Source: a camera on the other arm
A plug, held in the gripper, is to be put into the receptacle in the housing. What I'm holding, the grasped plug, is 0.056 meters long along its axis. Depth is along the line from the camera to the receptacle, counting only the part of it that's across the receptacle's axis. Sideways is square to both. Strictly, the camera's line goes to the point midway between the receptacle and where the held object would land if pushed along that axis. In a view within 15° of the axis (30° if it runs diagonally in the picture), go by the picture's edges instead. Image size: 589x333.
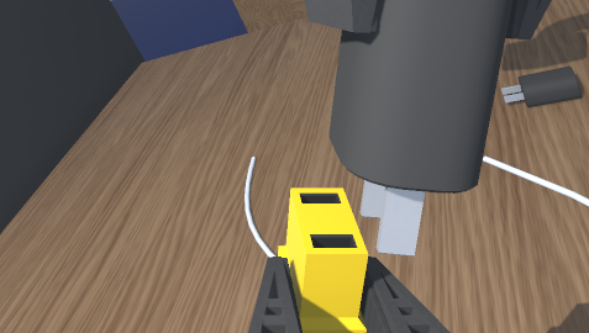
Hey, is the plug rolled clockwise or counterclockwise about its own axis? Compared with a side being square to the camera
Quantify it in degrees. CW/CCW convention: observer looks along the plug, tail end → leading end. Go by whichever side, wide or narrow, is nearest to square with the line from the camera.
19 degrees counterclockwise
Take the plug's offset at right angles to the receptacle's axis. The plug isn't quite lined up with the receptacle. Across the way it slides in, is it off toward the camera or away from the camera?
toward
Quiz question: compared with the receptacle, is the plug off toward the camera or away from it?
Toward it
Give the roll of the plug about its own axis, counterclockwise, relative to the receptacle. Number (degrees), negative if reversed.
-4
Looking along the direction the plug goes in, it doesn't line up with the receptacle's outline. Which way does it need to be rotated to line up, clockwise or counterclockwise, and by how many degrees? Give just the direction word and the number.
counterclockwise 4
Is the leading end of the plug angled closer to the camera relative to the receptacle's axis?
Yes
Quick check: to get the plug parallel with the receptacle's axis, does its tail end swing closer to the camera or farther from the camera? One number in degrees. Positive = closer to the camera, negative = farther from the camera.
12
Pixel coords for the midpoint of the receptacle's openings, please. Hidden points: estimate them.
[326, 218]
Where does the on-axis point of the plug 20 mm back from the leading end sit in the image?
[400, 134]
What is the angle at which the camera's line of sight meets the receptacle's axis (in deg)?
50
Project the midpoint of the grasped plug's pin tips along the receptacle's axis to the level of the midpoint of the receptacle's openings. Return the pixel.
[383, 243]
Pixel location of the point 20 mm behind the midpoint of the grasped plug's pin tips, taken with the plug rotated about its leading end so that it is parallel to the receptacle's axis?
[400, 145]
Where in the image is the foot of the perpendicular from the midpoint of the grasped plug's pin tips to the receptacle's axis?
[327, 209]
